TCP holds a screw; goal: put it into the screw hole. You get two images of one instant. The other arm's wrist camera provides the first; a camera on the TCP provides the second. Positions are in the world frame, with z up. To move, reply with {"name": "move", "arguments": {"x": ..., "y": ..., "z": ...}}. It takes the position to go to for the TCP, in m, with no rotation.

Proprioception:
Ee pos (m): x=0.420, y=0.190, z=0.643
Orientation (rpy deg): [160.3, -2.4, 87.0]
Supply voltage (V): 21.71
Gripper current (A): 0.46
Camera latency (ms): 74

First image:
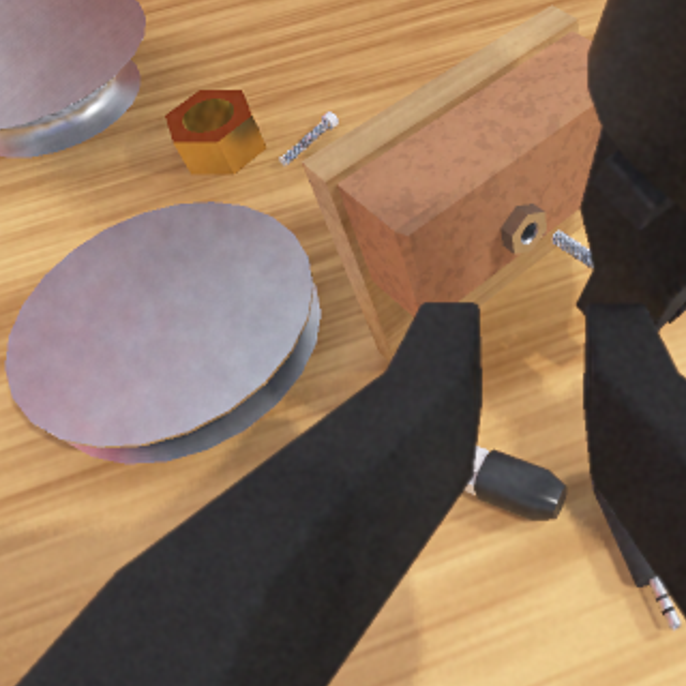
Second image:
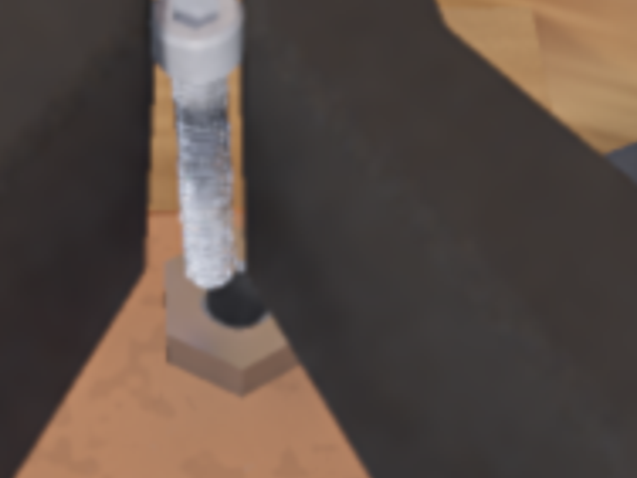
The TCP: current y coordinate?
0.190
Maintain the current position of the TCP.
{"name": "move", "arguments": {"x": 0.420, "y": 0.190, "z": 0.643}}
